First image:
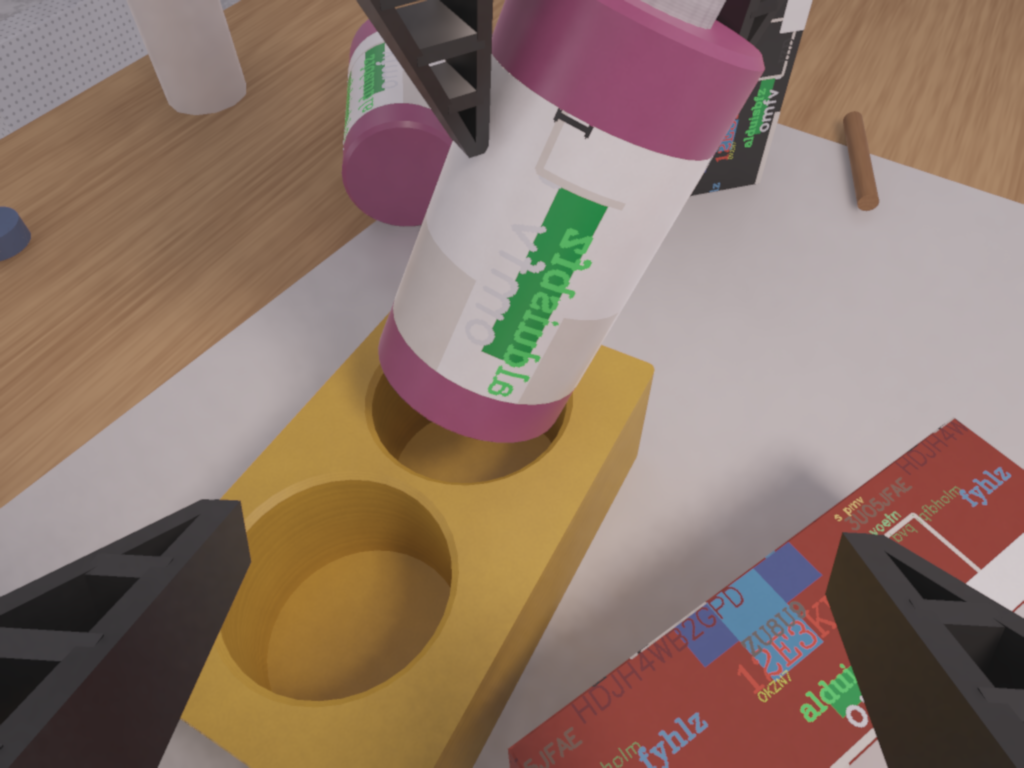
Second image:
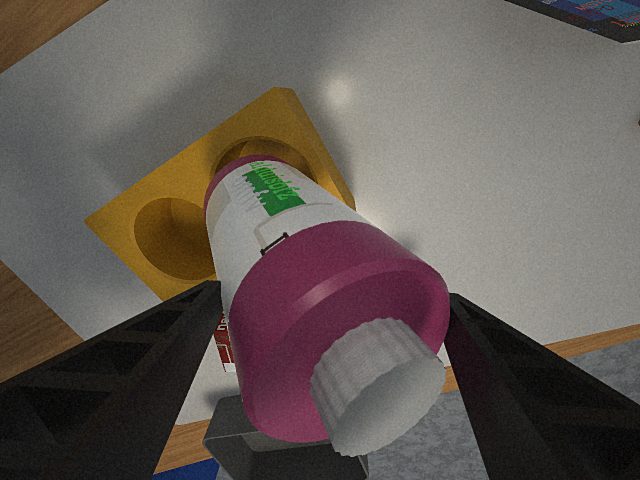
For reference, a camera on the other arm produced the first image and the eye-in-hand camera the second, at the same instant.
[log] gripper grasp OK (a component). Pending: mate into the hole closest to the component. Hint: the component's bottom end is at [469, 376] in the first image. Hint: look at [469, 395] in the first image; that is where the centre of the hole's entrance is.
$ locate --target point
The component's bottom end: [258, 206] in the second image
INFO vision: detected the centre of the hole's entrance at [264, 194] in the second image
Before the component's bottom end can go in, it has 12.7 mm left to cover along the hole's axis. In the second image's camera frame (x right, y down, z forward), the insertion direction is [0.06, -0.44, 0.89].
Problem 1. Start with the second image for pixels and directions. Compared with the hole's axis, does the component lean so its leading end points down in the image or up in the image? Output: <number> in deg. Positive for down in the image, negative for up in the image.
-1
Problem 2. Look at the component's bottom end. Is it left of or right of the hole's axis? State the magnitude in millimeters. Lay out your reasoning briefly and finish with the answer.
Leading end at [258, 206], hole at [264, 194]
Gap along the axis ≈ 12.7 mm
Pushed straight in, it lands at [263, 198]
Its miss has a component of 0.5 px left
Scale that way ≈ 1.62 px/mm
Offset = 0.5 / 1.62 = 0.3 mm
Answer: left, 0.3 mm
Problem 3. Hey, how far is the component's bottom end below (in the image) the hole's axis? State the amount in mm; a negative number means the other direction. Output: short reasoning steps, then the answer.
Leading end at [258, 206], hole at [264, 194]
Gap along the axis ≈ 12.7 mm
Pushed straight in, it lands at [263, 198]
Its miss has a component of 4.6 px down in the image
Scale that way ≈ 1.57 px/mm
Offset = 4.6 / 1.57 = 2.9 mm
Answer: 2.9
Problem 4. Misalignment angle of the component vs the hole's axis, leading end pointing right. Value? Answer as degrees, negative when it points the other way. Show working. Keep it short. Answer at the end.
Leading end at [258, 206]
50 mm back along its center line: [285, 246]
If it were straight, that would be at [229, 248]
The difference has a component of 52.9 px right
At about 2.32 px/mm, that's 52.9 / 2.32 = 22.8 mm
Its tail end leans asin(22.8 / 50) = 27° that way, so its leading end points left
Answer: -27
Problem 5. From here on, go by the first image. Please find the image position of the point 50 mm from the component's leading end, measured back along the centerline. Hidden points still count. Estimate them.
[534, 241]
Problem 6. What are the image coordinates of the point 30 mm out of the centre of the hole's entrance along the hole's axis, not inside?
[462, 332]
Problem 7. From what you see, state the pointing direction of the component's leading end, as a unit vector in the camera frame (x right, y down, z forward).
[-0.38, 0.73, 0.56]
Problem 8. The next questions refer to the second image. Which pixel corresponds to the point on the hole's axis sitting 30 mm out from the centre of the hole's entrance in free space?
[250, 212]
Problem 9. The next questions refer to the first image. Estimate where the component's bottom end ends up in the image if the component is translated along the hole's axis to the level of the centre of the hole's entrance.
[472, 401]
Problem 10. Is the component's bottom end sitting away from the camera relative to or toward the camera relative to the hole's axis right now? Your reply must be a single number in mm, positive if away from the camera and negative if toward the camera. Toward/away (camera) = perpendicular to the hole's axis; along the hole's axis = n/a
-2.8
